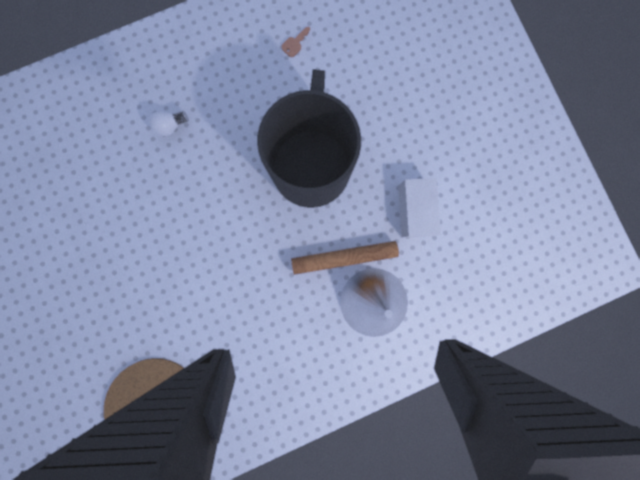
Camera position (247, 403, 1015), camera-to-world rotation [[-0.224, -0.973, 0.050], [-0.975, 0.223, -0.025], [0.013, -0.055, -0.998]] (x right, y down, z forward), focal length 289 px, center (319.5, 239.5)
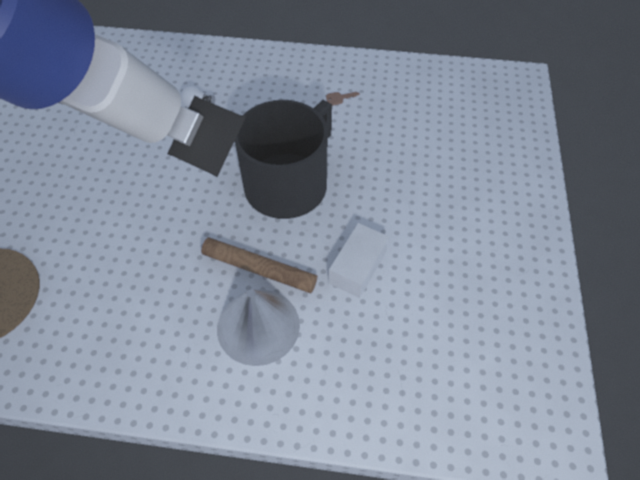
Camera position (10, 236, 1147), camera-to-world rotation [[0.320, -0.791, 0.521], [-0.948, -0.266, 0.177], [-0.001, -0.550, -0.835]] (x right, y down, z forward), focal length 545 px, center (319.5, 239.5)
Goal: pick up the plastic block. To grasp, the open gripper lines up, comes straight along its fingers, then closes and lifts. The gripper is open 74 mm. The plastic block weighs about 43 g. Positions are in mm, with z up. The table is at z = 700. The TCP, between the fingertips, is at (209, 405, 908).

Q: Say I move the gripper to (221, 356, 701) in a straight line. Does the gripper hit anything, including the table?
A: Yes
